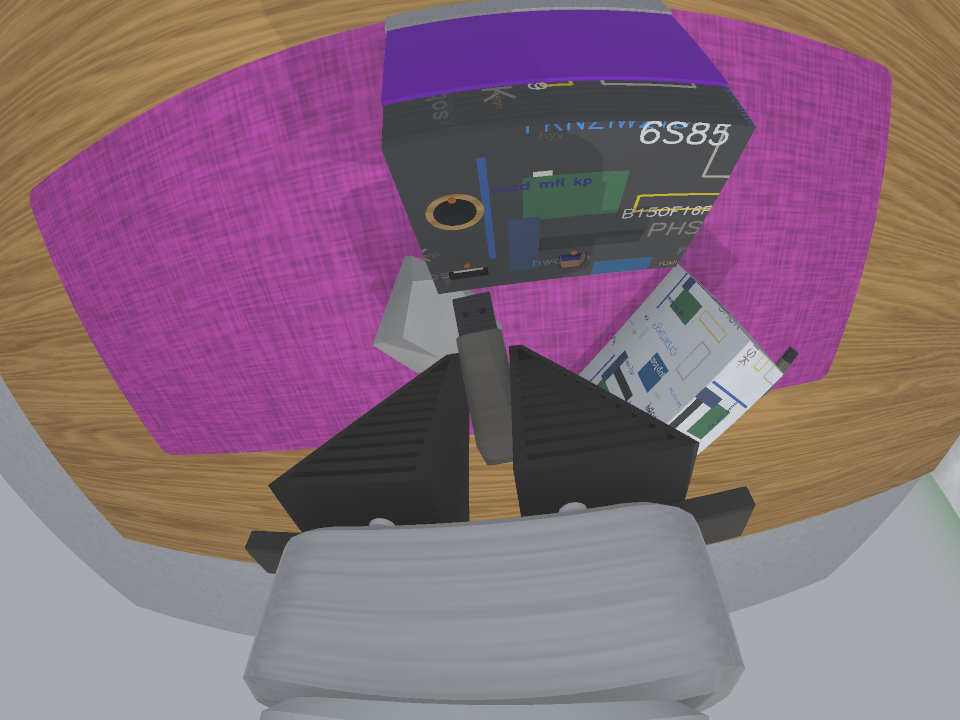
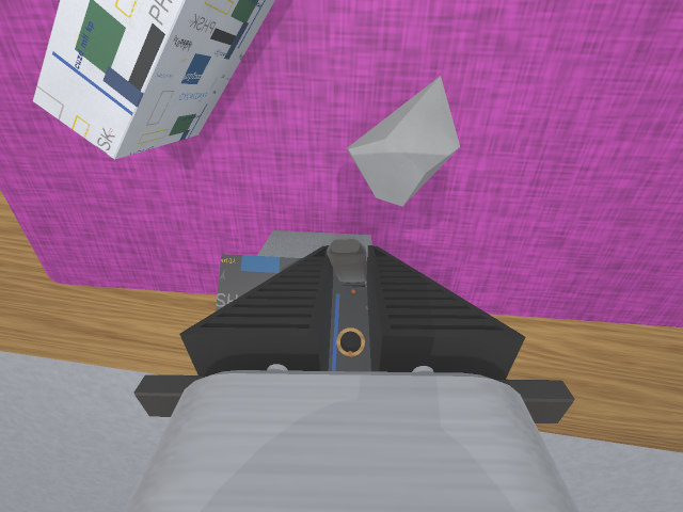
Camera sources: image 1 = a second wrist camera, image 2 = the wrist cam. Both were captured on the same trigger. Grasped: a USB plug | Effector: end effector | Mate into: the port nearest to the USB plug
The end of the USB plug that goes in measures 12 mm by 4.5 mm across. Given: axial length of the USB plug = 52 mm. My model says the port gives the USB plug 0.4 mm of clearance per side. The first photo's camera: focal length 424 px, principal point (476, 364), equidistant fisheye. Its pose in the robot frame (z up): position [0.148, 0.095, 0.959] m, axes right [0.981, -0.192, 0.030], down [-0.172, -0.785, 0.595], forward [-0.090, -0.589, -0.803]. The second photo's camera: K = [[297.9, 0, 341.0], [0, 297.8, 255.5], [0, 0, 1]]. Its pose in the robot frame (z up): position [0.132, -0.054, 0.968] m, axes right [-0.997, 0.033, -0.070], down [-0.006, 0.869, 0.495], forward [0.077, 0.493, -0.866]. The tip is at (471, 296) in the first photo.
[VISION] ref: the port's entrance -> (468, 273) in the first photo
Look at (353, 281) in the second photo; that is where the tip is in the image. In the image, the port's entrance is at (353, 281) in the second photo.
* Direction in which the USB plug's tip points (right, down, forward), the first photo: [-0.19, -0.98, 0.10]
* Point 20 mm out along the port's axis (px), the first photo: (475, 330)
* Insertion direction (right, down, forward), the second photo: [0.04, 0.11, 0.99]
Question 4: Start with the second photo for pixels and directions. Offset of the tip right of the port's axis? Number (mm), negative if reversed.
0.0
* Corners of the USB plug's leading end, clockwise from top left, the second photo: (342, 276), (365, 276), (365, 285), (342, 285)
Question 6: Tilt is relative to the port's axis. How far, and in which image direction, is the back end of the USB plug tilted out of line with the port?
3° to the left
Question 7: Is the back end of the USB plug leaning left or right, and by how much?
Left, 3°
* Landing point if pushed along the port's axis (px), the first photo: (468, 273)
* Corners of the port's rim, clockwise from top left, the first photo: (448, 272), (487, 266), (488, 274), (450, 280)
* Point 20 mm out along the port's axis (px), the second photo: (353, 280)
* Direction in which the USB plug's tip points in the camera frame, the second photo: [0.10, 0.32, 0.94]
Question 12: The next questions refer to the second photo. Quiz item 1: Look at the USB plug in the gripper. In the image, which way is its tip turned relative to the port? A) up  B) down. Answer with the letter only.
B
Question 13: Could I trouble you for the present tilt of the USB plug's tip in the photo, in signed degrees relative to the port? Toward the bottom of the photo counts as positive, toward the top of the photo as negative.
+12°
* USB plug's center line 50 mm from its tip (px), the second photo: (345, 248)
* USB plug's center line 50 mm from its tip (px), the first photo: (502, 454)
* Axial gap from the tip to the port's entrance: 8.5 mm
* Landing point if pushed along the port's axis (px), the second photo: (353, 281)
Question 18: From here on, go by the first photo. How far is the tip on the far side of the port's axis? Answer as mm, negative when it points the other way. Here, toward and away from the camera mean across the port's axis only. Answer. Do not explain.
0.0
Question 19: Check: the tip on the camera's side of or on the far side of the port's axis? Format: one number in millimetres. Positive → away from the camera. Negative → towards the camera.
0.0
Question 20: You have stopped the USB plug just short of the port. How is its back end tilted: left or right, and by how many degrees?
Right, 4°
